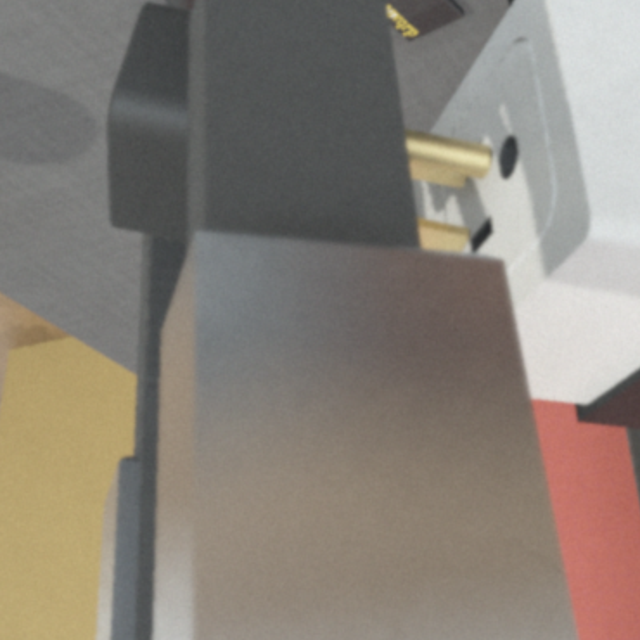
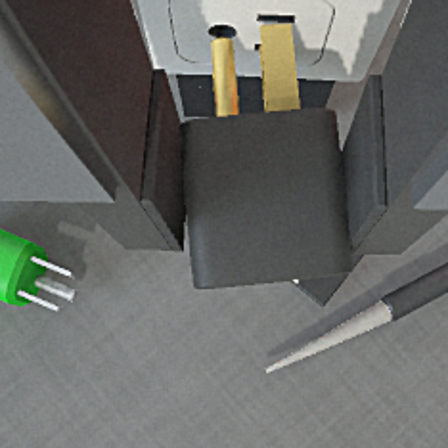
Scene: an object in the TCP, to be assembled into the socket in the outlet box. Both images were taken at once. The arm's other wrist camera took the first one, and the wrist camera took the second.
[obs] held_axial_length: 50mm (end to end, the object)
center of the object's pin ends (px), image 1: (477, 187)
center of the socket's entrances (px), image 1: (490, 179)
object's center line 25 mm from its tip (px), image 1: (300, 152)
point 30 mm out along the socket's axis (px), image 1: (283, 151)
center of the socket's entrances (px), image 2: (250, 32)
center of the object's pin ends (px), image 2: (249, 38)
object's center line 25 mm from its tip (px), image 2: (260, 154)
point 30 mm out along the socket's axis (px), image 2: (244, 165)
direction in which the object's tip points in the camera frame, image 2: [-0.10, -0.99, 0.04]
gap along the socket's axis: 2.2 mm
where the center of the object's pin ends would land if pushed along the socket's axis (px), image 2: (250, 29)
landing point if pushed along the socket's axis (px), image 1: (492, 189)
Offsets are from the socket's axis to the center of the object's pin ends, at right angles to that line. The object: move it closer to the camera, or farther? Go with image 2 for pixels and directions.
Farther
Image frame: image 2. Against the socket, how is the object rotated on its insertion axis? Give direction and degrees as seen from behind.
Anticlockwise 2°
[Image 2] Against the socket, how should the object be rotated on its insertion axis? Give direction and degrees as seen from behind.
Clockwise 2°
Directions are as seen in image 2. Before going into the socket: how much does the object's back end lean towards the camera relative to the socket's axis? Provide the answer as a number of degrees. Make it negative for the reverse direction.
-9
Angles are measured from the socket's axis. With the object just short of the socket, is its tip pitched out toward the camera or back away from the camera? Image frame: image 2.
Out toward the camera
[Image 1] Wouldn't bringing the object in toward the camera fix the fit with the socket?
No
